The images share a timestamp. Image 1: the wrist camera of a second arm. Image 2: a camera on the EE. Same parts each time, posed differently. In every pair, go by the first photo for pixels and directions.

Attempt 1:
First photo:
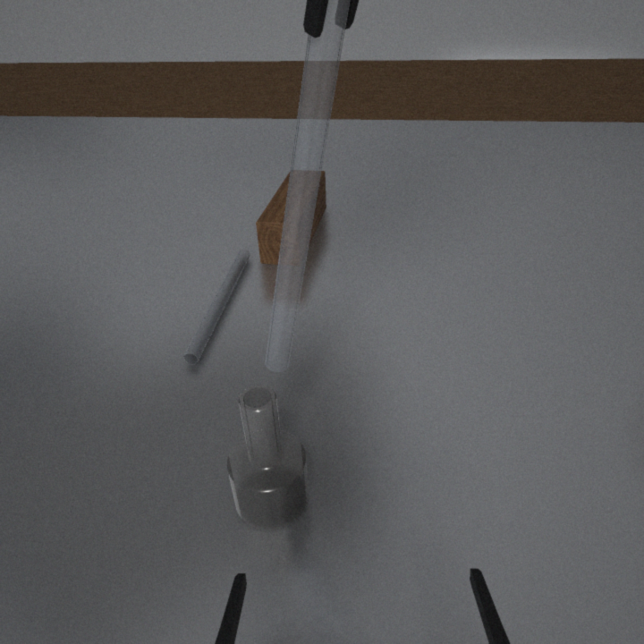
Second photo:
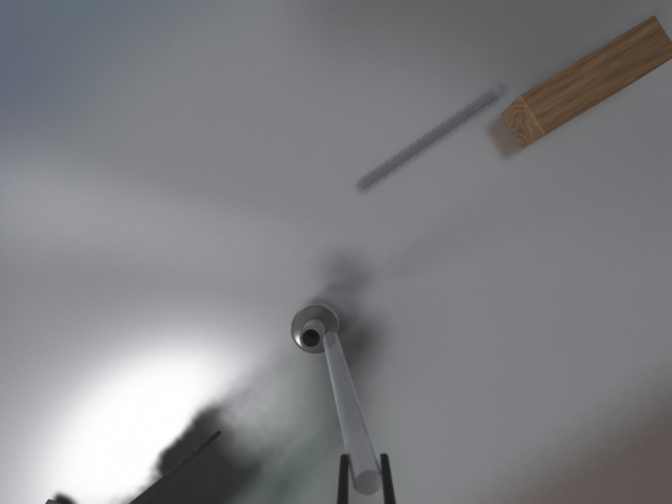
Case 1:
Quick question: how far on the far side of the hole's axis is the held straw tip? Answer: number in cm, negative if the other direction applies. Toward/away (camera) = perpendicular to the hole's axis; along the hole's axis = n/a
0.8

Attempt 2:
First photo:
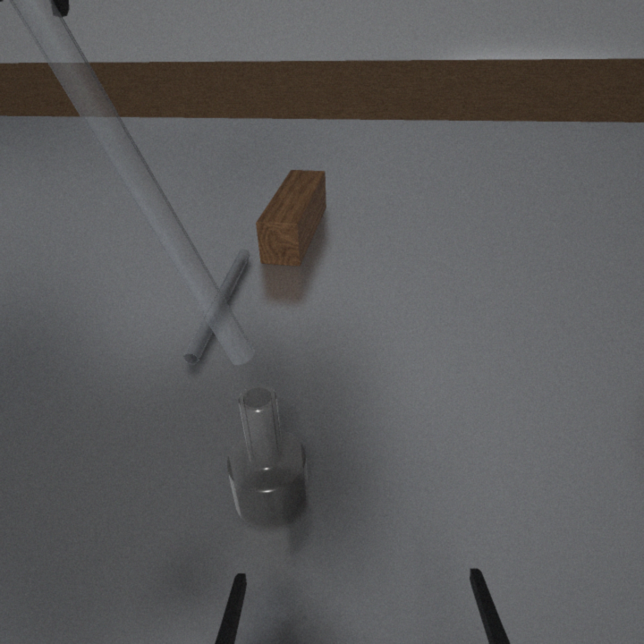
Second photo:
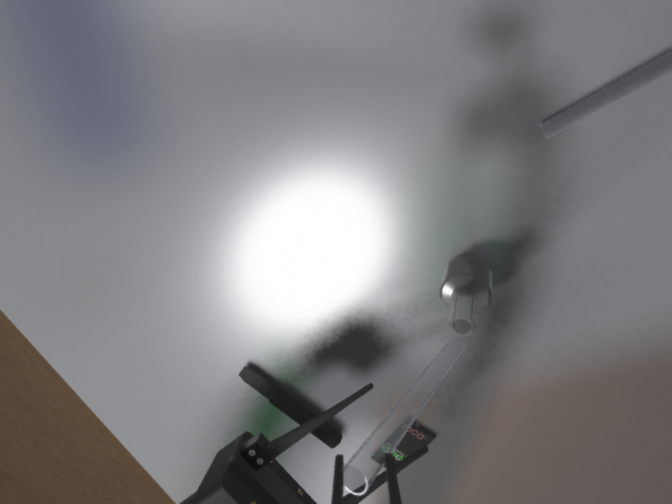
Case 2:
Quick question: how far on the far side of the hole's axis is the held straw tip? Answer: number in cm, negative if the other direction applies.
0.1

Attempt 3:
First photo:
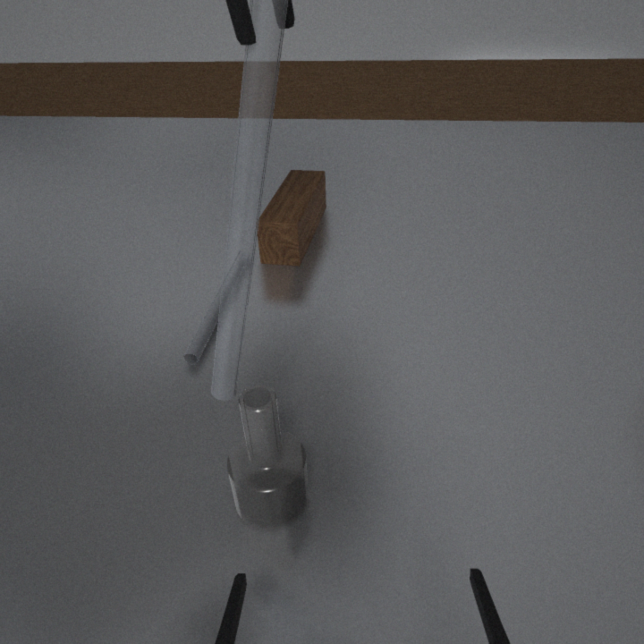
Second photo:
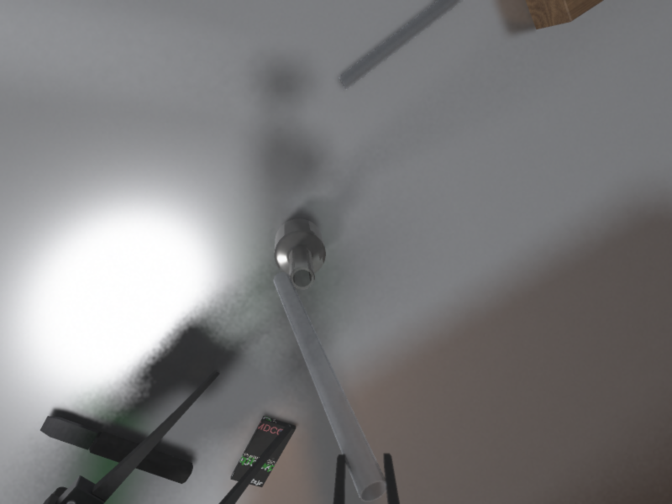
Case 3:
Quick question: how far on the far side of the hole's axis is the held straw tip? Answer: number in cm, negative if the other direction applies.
-0.3

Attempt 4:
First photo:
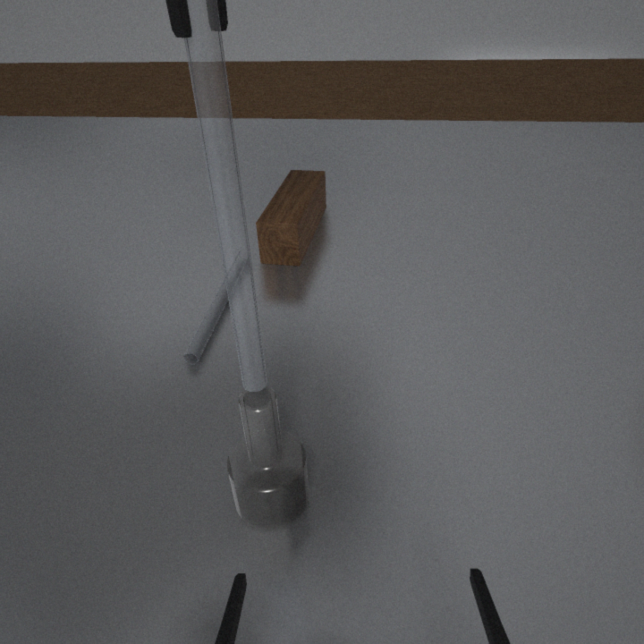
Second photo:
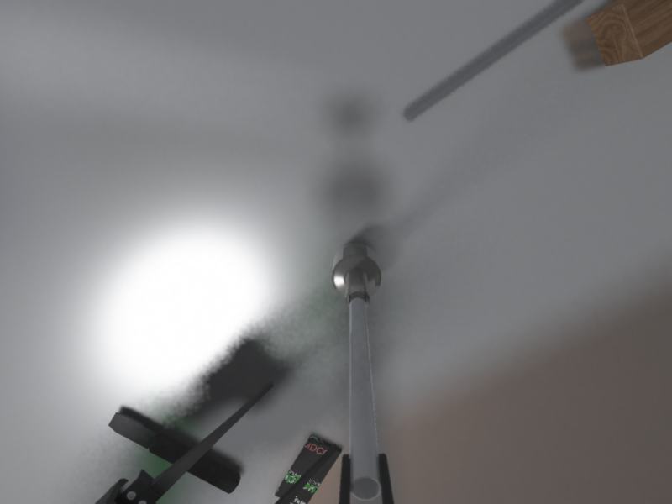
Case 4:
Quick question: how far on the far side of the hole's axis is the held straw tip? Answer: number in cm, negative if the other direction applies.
0.0

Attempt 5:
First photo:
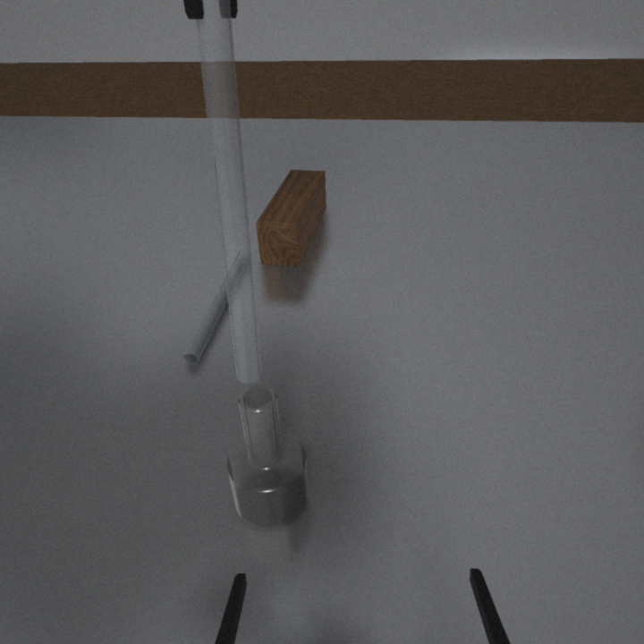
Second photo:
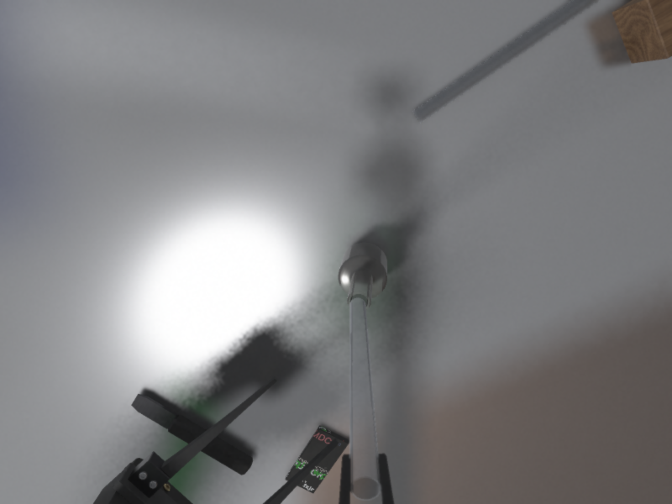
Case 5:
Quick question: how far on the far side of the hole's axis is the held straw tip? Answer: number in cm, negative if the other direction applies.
0.2
